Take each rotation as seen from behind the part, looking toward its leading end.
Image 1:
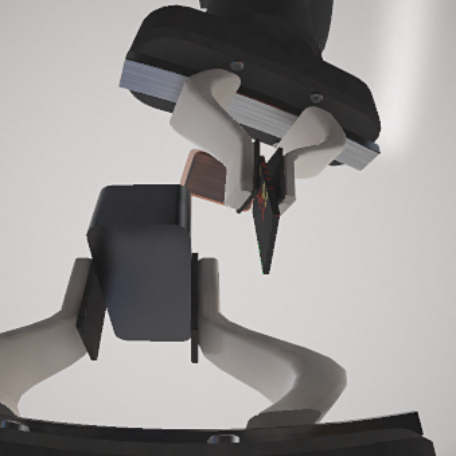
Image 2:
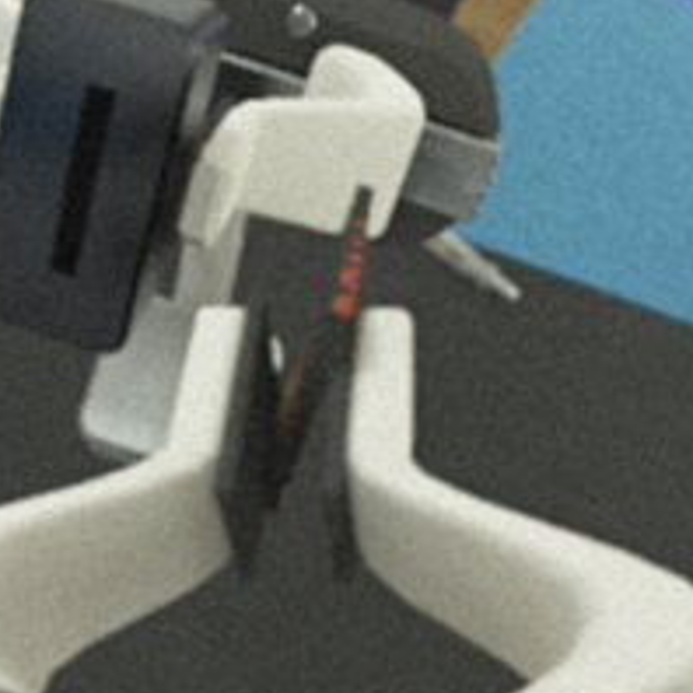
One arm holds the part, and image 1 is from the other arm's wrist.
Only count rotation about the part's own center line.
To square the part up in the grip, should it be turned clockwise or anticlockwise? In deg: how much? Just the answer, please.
anticlockwise, 20°
